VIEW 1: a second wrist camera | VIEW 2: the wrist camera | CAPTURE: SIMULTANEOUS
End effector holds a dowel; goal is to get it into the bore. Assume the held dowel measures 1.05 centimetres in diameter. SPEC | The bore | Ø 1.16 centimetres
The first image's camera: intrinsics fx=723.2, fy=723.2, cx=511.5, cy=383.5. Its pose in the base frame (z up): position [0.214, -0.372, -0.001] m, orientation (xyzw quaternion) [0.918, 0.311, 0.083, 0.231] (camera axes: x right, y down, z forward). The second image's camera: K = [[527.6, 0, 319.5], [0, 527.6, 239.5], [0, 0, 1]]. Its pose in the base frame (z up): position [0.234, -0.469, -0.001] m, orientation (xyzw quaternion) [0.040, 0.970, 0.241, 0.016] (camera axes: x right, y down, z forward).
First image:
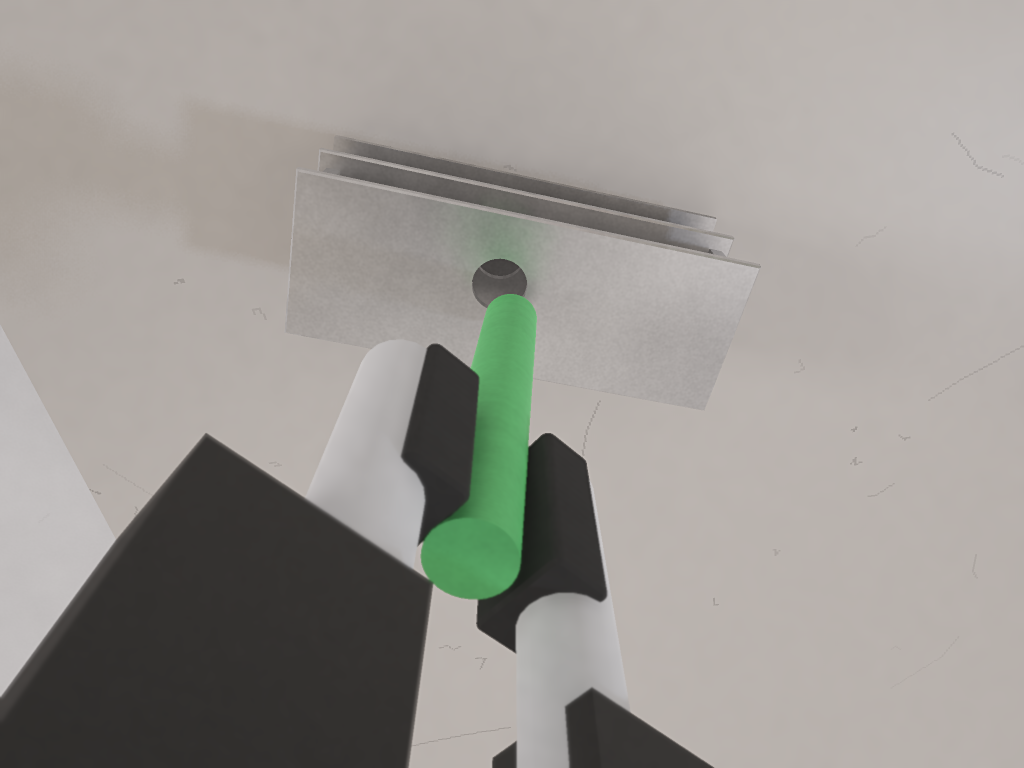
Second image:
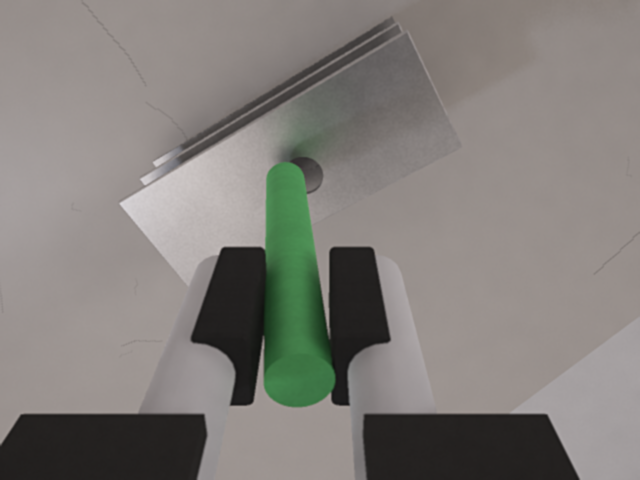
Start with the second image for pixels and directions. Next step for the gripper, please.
Swing the dowel's tail end 5.6° to the left, pivoting on its tip. Move the dowel 4.8 mm to the right and 0.9 mm away from the viewer. Then push it straight in.

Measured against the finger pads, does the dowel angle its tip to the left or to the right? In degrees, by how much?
4.8° left
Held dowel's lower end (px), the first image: (510, 318)
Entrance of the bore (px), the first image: (499, 285)
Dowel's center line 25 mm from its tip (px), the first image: (502, 367)
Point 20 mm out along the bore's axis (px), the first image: (498, 324)
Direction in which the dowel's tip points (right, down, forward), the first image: [0.05, -0.41, 0.91]
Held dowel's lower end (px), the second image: (285, 180)
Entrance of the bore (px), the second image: (303, 176)
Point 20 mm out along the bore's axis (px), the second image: (300, 204)
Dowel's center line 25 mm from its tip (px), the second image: (288, 221)
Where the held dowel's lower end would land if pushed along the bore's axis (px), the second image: (287, 170)
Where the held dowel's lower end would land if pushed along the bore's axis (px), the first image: (510, 304)

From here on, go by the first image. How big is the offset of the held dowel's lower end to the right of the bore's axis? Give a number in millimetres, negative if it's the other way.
2.3

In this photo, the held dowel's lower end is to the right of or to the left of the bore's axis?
Right

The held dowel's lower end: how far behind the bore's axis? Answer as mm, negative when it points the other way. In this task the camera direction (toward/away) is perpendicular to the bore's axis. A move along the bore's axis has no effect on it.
4.3

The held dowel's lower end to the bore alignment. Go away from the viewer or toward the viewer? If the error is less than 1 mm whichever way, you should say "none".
Toward
